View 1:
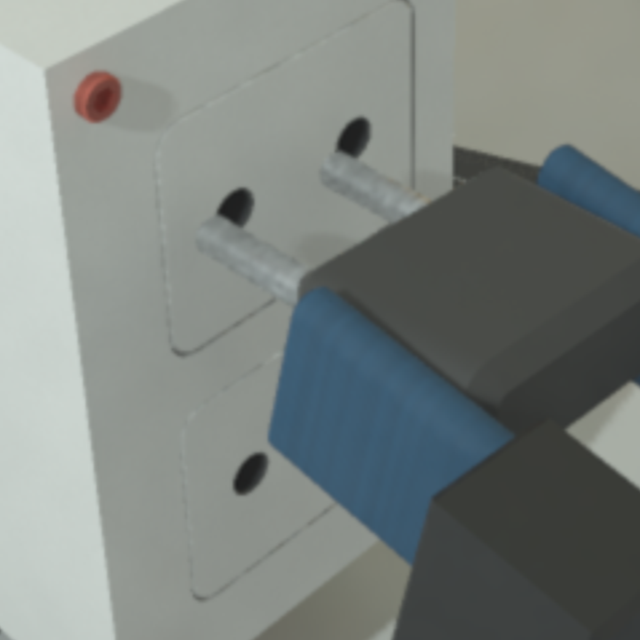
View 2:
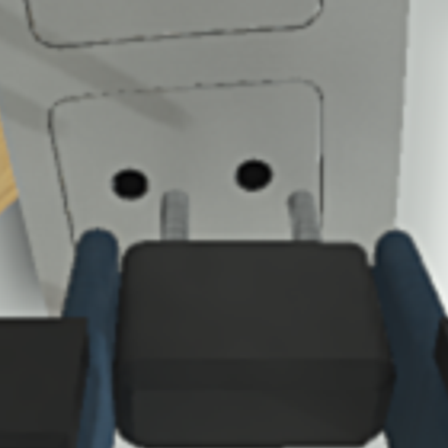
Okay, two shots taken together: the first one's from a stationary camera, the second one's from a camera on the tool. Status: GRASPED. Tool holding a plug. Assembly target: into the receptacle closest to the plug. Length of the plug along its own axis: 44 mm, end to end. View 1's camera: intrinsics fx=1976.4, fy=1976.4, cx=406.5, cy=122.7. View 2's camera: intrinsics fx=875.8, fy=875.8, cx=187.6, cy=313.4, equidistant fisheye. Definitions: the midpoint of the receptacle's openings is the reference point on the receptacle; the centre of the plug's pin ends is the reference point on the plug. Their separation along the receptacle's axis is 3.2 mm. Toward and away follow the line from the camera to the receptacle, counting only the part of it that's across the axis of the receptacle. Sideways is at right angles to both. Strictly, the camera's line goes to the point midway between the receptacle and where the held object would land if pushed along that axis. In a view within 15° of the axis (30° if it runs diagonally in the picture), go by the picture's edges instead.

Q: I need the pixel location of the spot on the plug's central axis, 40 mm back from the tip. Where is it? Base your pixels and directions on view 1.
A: [554, 360]
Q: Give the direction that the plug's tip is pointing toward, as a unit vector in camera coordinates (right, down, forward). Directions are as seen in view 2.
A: [0.00, -0.67, 0.74]
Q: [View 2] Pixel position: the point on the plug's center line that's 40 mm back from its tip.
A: [252, 396]
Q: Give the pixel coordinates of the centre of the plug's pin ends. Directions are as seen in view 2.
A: [238, 199]
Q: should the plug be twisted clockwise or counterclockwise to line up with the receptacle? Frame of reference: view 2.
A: counterclockwise
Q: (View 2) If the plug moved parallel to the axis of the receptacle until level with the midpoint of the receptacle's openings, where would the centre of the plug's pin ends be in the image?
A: [237, 187]
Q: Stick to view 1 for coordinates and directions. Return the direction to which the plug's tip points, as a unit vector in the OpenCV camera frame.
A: [-0.74, -0.38, 0.55]
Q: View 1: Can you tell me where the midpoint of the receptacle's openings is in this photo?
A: [295, 175]
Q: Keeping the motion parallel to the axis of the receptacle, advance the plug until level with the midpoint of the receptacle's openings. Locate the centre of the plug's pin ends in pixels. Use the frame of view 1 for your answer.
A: [250, 187]
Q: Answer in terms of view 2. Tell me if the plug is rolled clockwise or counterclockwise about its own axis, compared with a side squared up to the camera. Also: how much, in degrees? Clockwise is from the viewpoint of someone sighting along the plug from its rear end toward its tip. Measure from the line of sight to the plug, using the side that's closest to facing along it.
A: Clockwise, 6°
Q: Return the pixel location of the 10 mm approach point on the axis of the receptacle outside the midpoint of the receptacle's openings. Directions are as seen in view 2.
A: [192, 218]
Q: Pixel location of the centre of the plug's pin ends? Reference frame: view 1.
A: [270, 198]
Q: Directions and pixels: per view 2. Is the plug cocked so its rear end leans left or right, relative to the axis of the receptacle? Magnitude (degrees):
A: Left, 1°
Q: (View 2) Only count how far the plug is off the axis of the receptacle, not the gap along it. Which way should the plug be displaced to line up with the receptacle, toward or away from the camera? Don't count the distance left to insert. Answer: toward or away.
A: toward
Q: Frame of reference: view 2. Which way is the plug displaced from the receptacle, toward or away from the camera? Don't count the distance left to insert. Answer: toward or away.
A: away
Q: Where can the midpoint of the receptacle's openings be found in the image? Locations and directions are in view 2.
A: [191, 180]
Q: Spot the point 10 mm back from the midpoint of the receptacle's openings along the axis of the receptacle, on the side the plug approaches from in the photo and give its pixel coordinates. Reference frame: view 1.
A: [358, 211]
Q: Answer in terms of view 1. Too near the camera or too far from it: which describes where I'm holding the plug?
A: Too near the camera.
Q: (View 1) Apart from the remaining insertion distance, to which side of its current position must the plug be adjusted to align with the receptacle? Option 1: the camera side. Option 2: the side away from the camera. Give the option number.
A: 2
